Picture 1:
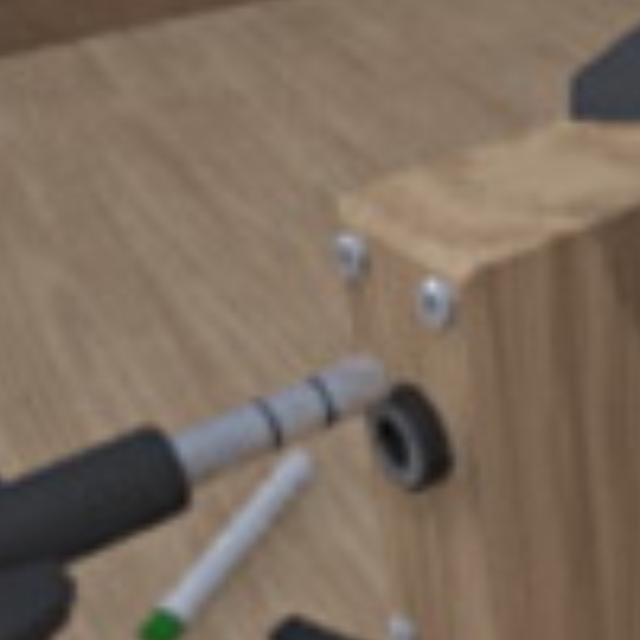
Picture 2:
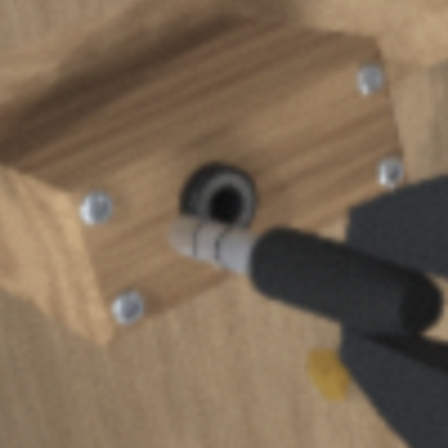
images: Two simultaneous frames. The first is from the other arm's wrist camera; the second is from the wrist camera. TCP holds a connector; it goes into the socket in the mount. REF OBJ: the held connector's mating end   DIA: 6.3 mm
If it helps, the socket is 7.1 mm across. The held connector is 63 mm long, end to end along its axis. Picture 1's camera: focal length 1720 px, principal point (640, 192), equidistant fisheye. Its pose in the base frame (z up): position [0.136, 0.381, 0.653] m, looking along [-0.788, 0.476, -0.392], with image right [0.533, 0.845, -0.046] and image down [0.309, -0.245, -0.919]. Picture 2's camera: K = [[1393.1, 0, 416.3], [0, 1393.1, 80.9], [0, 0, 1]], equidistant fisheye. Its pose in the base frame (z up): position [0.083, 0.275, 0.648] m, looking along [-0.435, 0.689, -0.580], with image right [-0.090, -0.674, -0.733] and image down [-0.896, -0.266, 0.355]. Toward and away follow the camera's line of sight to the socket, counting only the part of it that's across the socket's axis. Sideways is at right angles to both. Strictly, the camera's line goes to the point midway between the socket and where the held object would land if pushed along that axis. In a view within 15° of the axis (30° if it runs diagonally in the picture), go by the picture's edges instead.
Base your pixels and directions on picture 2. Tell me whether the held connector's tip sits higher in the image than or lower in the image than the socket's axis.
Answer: Lower
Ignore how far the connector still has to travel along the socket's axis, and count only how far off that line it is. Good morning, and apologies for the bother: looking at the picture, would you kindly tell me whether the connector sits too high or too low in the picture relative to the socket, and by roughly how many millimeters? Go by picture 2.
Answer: Too low, by 6.5 mm
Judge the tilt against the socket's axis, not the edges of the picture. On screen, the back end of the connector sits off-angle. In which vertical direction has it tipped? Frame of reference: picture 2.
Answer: Up
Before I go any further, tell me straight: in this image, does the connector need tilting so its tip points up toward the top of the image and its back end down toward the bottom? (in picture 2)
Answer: Yes
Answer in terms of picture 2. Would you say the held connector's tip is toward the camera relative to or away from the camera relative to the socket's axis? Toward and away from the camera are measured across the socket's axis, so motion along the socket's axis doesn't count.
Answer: Toward
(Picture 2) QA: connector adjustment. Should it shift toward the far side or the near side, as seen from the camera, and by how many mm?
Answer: Far side, 6.3 mm
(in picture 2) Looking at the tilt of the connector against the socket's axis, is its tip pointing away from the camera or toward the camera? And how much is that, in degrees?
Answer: 5 degrees away
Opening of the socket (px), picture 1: (394, 443)
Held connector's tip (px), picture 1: (379, 377)
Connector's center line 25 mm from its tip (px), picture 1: (202, 453)
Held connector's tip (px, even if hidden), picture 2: (183, 232)
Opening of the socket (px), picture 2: (225, 206)
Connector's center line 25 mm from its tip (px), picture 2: (262, 257)
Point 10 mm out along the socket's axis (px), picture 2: (260, 218)
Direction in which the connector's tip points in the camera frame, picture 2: [-0.60, -0.05, 0.80]
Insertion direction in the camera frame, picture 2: [-0.65, -0.12, 0.75]
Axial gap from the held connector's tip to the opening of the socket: 0.05 cm
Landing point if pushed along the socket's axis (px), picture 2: (181, 232)
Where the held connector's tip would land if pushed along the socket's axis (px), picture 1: (382, 376)
